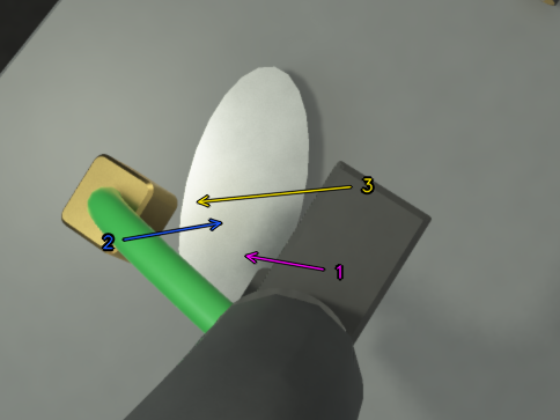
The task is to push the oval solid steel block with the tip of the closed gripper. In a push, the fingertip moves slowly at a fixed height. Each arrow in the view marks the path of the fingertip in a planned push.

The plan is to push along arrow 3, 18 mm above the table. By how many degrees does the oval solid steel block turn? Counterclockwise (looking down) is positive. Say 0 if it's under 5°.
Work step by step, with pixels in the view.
The push goes from (350, 186) to (198, 201).
In the view, it goes mostly left.
The center of mass is at (244, 196).
The push's line passes through the center of mass.
Pushing left, through the center of mass, slides it with almost no turn.
Answer: 0
